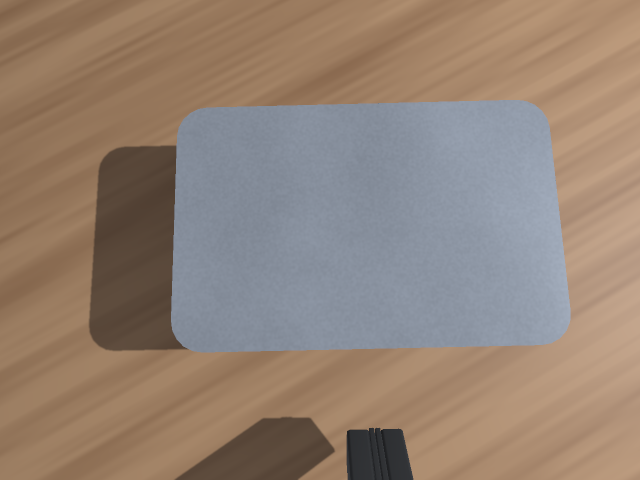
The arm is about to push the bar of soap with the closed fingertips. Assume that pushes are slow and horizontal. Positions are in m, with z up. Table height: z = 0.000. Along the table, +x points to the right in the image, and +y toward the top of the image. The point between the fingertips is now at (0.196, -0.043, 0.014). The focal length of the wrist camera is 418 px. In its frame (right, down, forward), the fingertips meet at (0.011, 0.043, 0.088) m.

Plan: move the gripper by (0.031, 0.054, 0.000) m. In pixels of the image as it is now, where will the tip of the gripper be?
(502, 196)

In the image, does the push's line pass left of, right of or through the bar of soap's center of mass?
Right of it

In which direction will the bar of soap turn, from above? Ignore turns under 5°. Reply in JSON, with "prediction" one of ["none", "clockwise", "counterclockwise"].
{"prediction": "counterclockwise"}
